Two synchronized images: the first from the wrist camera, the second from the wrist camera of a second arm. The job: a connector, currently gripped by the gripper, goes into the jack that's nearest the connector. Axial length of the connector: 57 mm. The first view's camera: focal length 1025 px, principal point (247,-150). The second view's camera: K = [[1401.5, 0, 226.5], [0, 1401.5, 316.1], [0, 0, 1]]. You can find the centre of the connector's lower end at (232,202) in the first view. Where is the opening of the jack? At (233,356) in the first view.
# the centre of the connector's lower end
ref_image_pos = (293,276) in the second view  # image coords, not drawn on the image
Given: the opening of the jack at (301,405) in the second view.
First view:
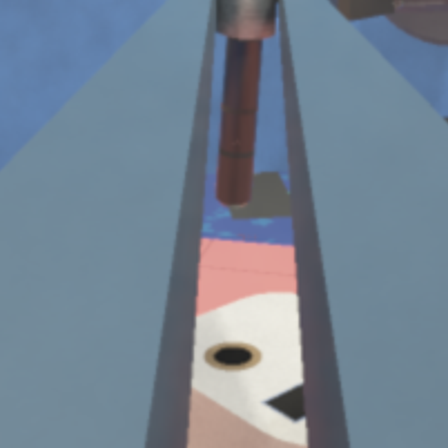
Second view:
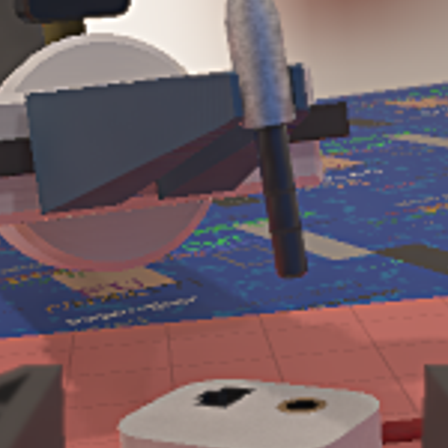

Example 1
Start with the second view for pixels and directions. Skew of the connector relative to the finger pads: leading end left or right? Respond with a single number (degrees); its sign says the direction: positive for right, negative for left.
4.1
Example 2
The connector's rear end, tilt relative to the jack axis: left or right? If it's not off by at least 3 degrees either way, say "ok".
Left
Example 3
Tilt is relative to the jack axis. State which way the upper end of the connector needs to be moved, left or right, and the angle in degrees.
Right, 5.1 degrees
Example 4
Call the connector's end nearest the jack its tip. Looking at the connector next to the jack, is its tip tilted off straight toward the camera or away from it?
Its tip is tilted off toward the camera.
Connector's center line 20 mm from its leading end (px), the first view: (241,88)
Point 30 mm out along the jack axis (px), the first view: (233,181)
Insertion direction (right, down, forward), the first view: [0.00, 1.00, 0.00]
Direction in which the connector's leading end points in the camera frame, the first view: [-0.07, 0.99, 0.08]
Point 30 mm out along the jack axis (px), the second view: (291,258)
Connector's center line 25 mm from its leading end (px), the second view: (272,149)
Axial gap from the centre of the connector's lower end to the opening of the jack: 26.4 mm
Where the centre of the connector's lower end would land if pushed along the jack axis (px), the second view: (302,405)
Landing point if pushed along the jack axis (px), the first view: (232,356)
